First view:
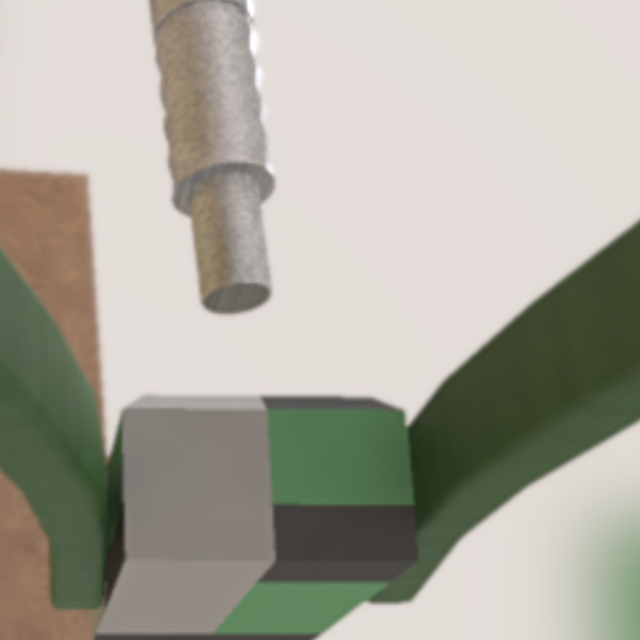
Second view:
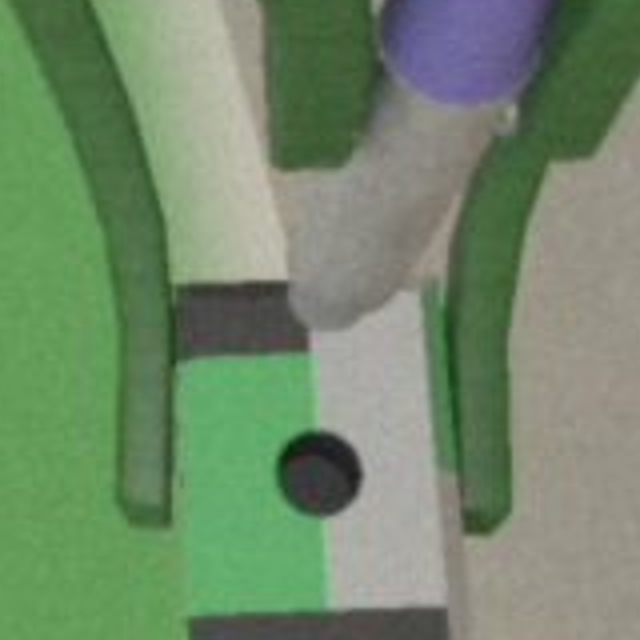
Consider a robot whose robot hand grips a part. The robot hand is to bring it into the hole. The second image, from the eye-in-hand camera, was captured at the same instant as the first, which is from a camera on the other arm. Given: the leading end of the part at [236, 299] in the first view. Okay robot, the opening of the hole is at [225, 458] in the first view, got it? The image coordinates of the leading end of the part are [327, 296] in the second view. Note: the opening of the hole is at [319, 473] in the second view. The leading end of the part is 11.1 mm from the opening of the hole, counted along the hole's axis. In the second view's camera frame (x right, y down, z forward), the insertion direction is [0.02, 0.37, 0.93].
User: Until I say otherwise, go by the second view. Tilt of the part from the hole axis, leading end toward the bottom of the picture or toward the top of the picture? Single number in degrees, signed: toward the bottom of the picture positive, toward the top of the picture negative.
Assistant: 0
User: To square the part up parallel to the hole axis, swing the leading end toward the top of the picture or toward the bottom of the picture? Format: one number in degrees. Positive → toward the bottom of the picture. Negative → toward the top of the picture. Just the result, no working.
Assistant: 0
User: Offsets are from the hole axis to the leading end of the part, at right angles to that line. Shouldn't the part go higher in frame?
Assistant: No
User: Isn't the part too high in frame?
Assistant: Yes
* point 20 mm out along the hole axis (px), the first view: [216, 282]
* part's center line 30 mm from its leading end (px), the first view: [202, 26]
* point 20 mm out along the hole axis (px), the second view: [335, 425]
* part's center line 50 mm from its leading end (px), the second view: [438, 69]
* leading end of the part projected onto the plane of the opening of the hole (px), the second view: [318, 329]
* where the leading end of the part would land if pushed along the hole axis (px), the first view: [242, 409]
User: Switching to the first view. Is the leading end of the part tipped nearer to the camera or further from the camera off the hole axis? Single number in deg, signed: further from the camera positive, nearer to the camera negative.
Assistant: +1
